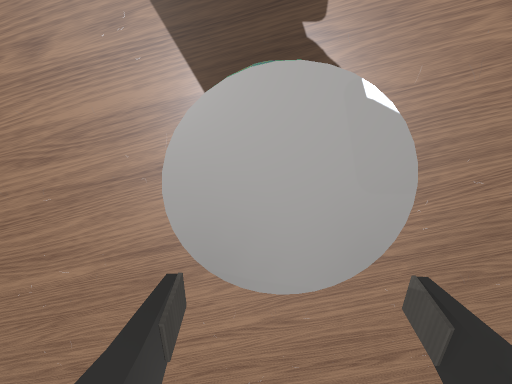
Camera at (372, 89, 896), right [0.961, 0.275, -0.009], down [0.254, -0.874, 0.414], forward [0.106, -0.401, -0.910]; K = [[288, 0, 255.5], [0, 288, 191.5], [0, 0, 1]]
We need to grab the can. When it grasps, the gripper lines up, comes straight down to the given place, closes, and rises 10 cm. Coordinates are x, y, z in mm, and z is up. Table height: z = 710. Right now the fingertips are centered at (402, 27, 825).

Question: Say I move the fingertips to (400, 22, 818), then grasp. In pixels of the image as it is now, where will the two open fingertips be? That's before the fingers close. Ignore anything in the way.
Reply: (181, 284) and (383, 287)

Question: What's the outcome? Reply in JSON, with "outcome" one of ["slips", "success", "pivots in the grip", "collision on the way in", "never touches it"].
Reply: {"outcome": "slips"}
